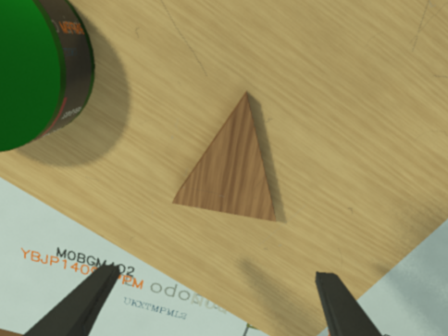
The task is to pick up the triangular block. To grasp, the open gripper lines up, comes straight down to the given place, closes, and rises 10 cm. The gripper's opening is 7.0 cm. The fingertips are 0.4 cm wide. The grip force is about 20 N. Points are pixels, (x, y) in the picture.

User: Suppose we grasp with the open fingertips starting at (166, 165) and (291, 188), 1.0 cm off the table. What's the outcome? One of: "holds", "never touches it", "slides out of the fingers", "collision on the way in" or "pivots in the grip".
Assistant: holds
